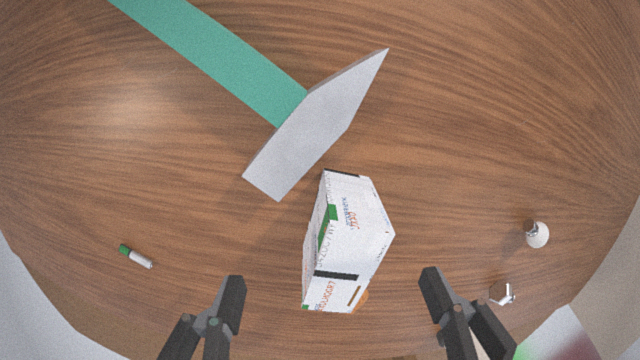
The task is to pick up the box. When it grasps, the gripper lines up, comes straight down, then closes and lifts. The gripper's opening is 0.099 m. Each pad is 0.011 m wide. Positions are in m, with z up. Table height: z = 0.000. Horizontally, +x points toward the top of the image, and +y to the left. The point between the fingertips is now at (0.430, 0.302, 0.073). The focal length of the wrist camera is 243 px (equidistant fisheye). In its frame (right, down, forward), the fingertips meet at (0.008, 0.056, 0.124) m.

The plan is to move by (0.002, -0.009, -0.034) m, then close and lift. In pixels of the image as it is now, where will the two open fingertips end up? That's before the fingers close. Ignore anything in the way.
(268, 240) and (416, 234)

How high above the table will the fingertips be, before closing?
0.039 m

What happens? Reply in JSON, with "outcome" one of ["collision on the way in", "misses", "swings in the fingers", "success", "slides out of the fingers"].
{"outcome": "success"}
